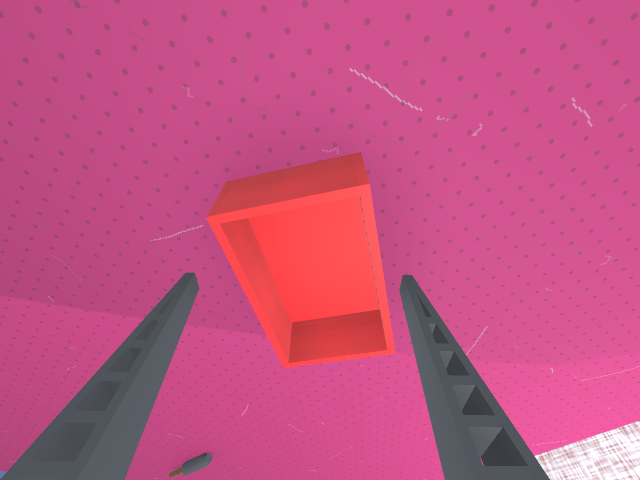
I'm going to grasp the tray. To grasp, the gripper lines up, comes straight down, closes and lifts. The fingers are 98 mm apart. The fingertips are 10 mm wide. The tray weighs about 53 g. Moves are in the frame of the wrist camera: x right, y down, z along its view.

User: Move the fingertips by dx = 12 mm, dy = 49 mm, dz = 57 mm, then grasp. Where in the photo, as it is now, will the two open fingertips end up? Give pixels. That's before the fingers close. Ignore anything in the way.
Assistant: [249, 344] and [397, 345]

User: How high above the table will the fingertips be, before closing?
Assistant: 9 mm

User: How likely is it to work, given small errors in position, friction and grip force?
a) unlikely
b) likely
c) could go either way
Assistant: a

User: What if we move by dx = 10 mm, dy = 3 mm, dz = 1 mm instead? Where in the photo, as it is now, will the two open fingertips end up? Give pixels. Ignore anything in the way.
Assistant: [217, 286] and [420, 289]

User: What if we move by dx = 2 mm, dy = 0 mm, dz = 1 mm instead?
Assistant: [201, 280] and [404, 282]

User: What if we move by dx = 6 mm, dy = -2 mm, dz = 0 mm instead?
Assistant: [208, 276] and [412, 278]

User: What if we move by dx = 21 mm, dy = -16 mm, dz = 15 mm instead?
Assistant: [247, 246] and [432, 248]
